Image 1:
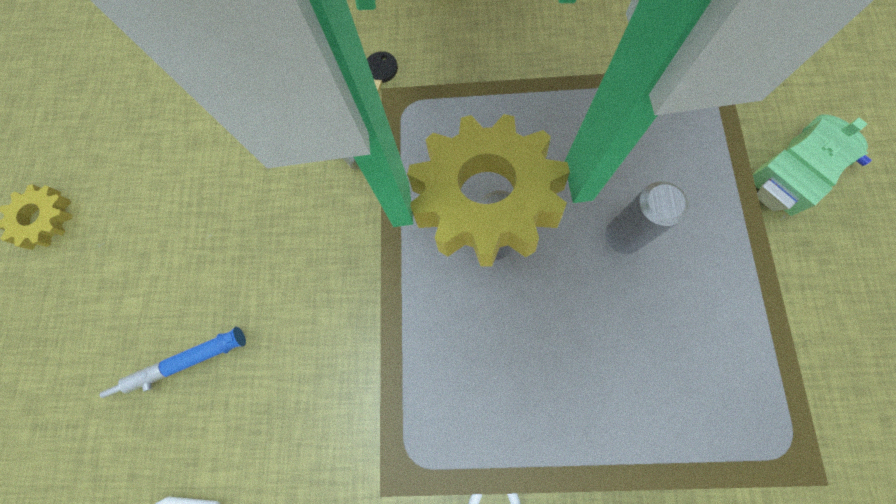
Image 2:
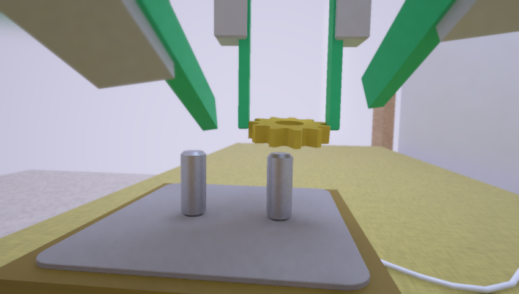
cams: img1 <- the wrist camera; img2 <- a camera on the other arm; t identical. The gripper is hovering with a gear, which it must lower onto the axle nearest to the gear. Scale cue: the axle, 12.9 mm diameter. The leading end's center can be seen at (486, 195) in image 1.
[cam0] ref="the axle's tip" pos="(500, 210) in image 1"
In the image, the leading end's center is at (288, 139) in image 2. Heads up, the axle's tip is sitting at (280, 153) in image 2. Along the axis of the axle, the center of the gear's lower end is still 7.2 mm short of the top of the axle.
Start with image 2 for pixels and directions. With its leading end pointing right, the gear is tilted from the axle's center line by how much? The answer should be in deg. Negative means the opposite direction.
-2
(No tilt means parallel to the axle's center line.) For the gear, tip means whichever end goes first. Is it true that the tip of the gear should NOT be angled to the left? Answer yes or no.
yes
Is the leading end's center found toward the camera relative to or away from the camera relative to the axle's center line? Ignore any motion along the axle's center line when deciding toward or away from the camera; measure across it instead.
toward
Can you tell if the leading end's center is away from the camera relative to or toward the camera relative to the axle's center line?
toward
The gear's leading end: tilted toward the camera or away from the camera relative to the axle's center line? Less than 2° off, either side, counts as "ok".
away
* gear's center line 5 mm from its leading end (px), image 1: (486, 185)
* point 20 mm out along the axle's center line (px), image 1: (506, 178)
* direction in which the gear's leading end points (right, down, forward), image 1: [0.09, 0.38, 0.92]
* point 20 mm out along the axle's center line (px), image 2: (281, 112)
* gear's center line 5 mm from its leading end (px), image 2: (288, 129)
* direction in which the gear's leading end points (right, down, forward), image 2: [-0.03, 0.97, 0.24]
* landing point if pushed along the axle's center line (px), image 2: (287, 153)
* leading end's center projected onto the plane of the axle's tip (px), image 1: (485, 205)
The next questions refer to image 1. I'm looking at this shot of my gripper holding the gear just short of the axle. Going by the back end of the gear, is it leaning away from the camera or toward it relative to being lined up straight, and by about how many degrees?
Away from the camera, 7°
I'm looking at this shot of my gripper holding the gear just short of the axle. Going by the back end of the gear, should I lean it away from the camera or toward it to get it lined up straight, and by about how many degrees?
Toward the camera, 7°
